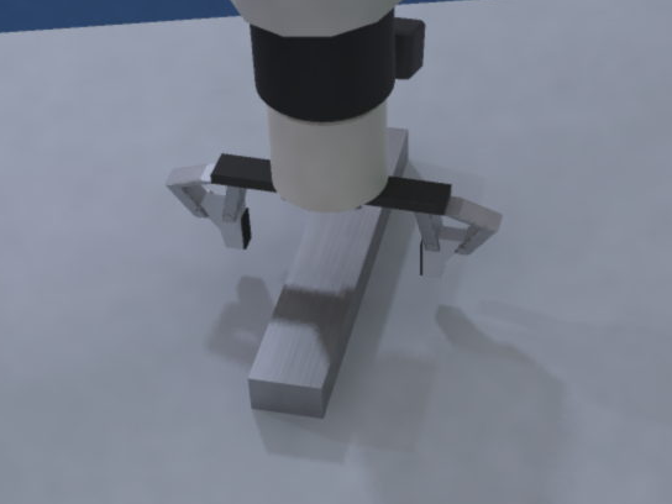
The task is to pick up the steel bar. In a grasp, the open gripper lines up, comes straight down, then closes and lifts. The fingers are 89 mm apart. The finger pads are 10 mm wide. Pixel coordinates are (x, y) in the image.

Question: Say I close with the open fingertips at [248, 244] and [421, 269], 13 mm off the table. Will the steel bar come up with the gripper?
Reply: Yes
